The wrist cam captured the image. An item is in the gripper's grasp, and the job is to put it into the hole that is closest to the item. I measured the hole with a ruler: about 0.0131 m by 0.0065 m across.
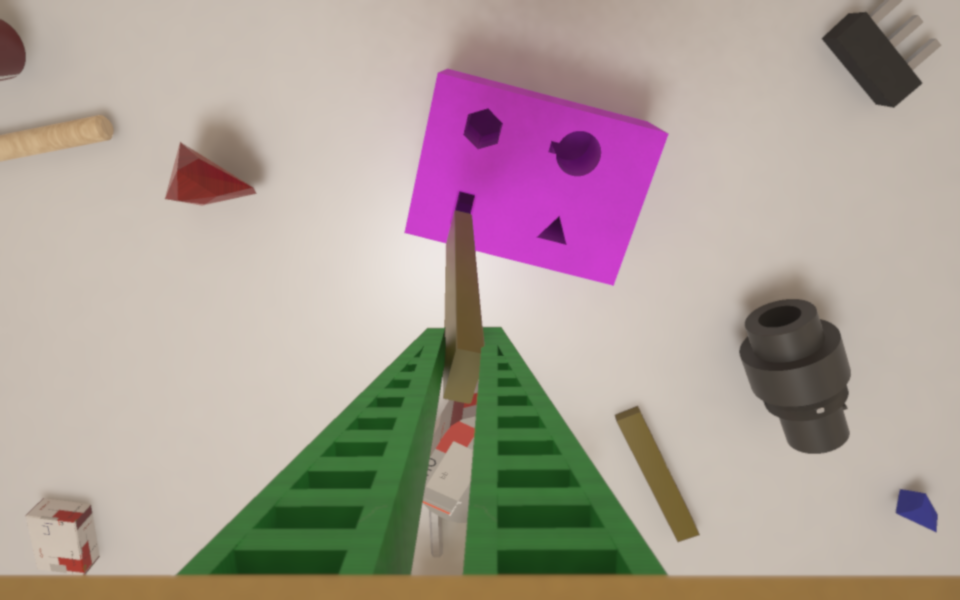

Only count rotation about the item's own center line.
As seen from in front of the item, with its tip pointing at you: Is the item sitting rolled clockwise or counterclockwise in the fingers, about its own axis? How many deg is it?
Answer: Counterclockwise, 16°
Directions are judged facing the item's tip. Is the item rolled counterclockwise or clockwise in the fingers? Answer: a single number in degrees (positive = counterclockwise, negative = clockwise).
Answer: 16
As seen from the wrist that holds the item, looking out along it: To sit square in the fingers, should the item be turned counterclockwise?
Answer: Yes
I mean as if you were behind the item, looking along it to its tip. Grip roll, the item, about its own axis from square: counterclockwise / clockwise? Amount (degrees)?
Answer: Clockwise, 16°
